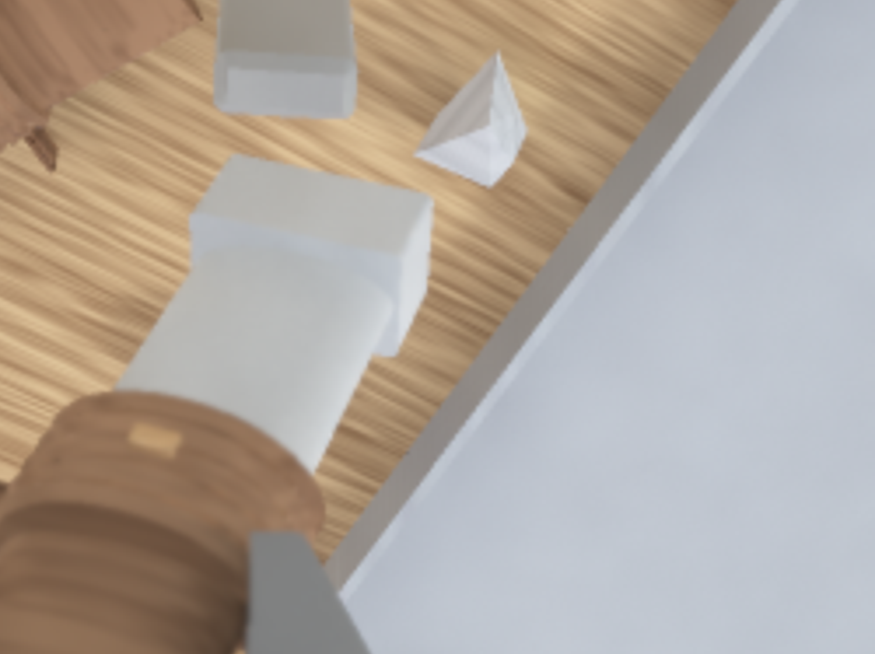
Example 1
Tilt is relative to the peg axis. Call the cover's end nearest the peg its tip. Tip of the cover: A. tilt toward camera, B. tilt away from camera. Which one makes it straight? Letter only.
B
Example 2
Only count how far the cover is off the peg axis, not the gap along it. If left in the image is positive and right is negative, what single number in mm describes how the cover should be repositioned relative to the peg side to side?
+4.5 mm
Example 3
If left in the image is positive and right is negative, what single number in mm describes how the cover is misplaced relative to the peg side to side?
-4.5 mm
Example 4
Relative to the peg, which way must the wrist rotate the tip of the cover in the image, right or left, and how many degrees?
Left, 20 degrees
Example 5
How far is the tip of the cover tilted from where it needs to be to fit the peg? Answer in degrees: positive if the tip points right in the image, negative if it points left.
+20°
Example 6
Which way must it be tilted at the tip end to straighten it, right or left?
left
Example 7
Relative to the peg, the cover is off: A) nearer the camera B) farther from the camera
B
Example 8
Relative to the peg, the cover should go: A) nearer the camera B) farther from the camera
A
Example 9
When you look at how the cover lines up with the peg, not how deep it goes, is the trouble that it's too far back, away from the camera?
Yes
